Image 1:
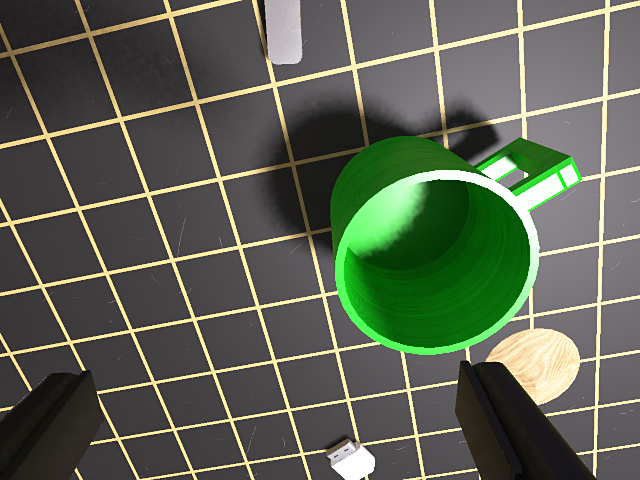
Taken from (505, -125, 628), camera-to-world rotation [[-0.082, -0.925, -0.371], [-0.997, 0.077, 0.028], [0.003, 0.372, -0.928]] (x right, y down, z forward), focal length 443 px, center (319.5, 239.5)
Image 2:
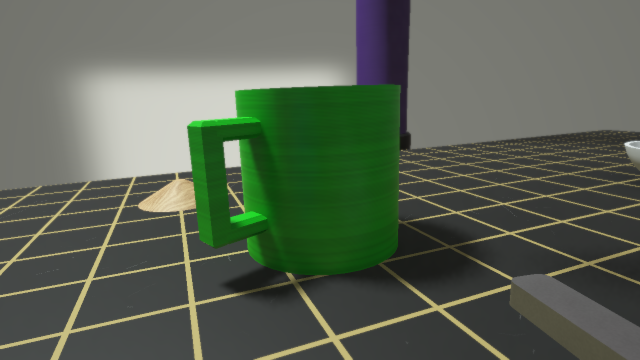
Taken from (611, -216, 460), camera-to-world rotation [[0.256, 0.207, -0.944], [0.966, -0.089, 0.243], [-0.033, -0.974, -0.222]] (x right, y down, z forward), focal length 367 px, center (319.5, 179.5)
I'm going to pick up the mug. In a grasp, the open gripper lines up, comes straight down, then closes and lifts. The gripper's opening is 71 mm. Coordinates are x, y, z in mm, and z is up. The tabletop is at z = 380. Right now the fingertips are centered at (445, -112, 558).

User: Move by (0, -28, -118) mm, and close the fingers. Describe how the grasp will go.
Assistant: It's held firmly, and lifts cleanly.

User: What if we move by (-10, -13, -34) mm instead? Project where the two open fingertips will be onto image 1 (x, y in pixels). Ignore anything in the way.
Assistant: (210, 333) and (467, 326)

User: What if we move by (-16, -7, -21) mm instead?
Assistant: (181, 385) and (458, 378)

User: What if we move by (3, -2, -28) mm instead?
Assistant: (153, 310) and (432, 303)

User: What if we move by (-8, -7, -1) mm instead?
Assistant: (144, 417) and (487, 408)

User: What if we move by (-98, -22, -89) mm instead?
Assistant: (289, 424) and (442, 420)

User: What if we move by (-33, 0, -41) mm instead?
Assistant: (187, 388) and (415, 382)
